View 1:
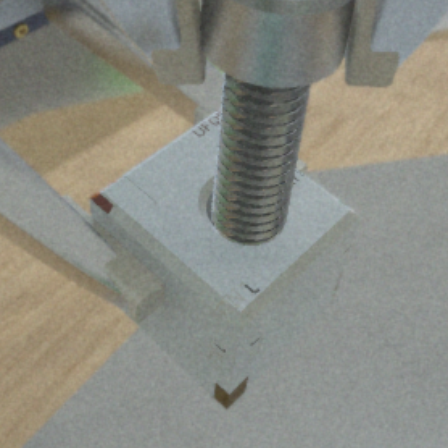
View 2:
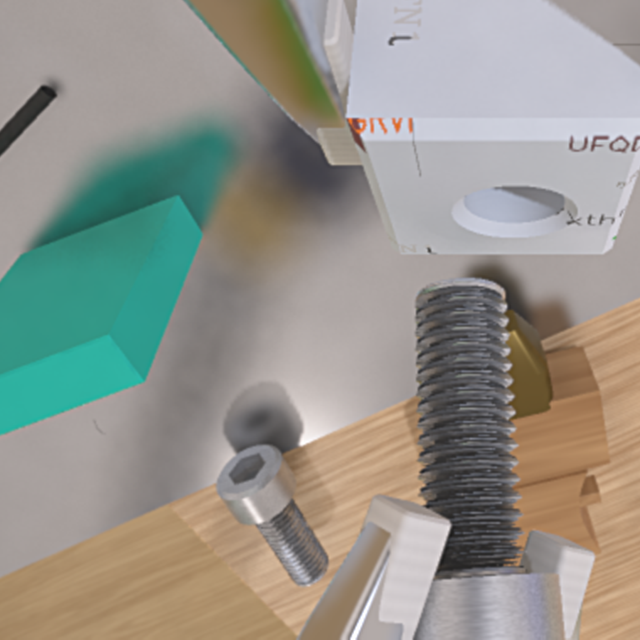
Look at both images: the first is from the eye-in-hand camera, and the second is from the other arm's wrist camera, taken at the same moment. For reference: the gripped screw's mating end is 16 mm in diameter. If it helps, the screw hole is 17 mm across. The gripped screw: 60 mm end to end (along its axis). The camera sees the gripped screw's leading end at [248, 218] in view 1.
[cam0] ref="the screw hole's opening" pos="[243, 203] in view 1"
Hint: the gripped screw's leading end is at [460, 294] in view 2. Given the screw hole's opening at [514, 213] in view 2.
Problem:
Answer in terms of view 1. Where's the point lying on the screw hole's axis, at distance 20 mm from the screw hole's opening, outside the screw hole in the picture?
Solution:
[251, 145]
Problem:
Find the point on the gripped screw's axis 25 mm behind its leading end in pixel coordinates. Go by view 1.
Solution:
[260, 129]
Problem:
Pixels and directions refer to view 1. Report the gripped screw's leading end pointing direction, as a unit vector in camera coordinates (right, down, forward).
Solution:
[-0.11, 0.75, 0.66]
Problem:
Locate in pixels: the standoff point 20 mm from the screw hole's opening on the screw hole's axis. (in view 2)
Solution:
[515, 330]
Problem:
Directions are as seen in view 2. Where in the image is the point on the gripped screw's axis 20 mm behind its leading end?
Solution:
[465, 411]
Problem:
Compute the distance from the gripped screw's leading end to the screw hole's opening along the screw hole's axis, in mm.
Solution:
11.2
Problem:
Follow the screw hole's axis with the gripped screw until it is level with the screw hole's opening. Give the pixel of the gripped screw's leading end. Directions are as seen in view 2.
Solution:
[461, 234]
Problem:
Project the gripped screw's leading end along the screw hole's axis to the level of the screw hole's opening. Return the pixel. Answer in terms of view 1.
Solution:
[243, 249]
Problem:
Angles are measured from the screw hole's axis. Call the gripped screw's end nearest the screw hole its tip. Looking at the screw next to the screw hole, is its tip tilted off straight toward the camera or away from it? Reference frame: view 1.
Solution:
Its tip is tilted off toward the camera.
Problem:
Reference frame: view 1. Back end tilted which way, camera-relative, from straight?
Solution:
Away from the camera.
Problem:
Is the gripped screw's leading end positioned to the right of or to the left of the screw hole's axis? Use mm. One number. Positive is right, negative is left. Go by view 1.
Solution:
1.6
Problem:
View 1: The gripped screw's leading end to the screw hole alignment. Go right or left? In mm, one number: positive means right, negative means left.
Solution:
-1.6
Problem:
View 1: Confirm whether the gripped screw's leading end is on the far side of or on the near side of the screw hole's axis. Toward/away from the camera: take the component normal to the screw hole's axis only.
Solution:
near side
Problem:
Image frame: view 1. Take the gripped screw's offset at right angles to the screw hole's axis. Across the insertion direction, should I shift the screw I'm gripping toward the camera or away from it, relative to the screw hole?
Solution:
I should shift it away from the camera.
